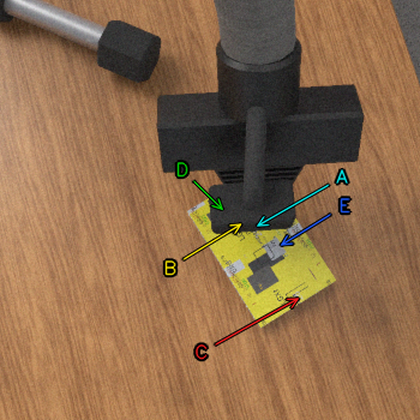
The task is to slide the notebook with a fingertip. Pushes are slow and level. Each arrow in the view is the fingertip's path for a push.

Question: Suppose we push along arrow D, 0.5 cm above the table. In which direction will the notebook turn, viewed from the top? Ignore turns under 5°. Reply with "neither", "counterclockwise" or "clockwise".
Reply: neither
